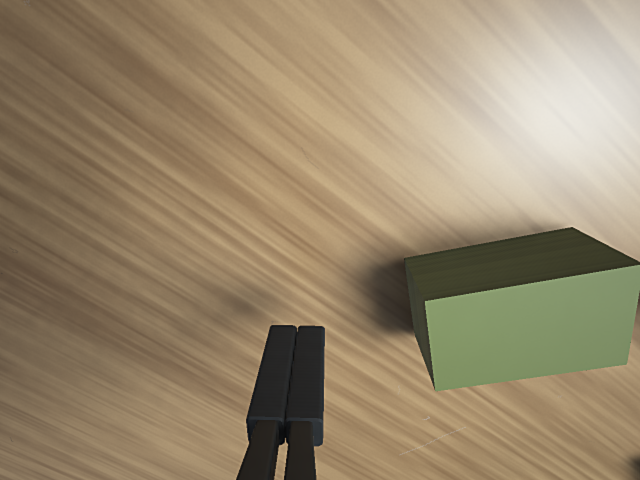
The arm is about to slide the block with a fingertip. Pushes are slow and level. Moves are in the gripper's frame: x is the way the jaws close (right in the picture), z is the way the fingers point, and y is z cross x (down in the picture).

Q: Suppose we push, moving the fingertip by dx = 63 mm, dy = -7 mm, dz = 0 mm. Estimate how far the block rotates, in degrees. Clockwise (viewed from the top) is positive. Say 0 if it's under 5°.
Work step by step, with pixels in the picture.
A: The push goes from (297, 336) to (467, 325).
In the picture, it goes mostly right.
The center of mass is at (505, 306). Projected to the push's height, it's at (518, 321).
The push's line passes through the center of mass.
Pushing right, through the center of mass, slides it with almost no turn.
Answer: 0
